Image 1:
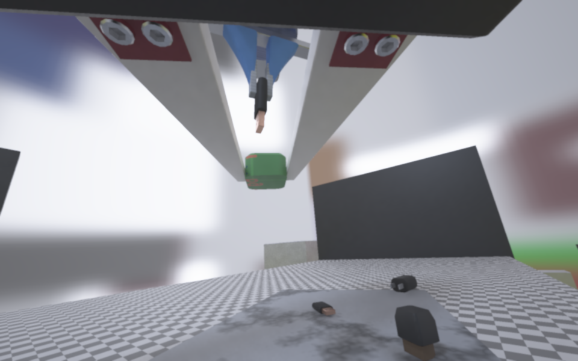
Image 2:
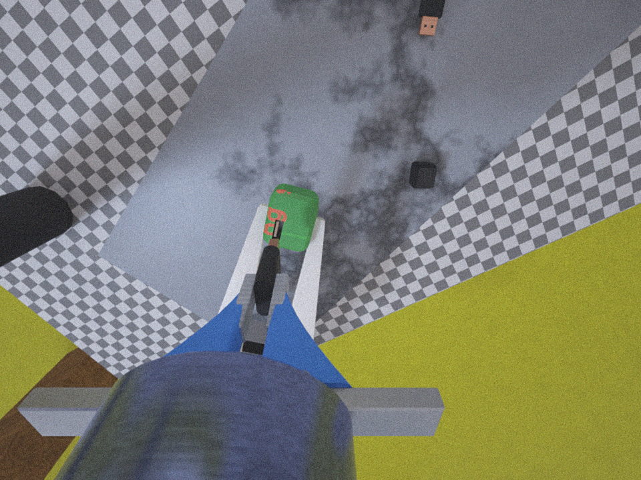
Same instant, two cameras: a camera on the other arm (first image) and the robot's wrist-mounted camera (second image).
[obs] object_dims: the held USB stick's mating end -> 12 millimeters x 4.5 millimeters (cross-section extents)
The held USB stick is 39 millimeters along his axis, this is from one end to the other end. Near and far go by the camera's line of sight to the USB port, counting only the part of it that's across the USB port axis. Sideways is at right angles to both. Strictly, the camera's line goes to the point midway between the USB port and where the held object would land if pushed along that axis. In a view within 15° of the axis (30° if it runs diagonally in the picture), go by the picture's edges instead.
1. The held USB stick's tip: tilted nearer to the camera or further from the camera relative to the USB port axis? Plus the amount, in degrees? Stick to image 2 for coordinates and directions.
2° nearer
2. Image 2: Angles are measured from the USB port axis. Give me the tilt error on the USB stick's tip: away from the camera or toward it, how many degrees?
Toward the camera, 2°
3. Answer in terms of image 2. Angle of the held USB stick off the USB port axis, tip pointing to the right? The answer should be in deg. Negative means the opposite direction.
-3
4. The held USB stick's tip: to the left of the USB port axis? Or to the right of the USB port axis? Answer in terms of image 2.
Right
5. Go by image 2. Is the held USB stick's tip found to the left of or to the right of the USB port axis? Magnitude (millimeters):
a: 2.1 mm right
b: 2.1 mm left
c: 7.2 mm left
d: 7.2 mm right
a
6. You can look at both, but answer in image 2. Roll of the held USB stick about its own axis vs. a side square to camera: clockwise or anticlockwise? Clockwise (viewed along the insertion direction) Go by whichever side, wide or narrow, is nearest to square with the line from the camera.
Anticlockwise
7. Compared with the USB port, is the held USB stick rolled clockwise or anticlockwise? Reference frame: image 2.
Anticlockwise
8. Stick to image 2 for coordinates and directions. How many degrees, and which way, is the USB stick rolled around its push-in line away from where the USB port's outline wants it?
14° counterclockwise.
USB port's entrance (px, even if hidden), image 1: (257, 158)
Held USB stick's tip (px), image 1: (259, 129)
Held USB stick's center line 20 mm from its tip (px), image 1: (260, 106)
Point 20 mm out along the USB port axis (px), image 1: (256, 133)
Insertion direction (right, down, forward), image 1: [0.06, 0.95, -0.29]
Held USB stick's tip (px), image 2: (275, 249)
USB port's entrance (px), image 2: (277, 230)
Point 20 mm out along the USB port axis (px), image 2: (272, 245)
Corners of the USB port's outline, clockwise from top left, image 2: (275, 219), (283, 221), (279, 240), (271, 238)
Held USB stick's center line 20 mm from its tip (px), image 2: (270, 271)
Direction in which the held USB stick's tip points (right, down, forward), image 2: [-0.02, -0.48, 0.88]
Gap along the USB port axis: 22.5 mm
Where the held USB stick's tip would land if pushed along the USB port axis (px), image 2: (281, 231)
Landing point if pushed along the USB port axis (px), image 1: (260, 158)
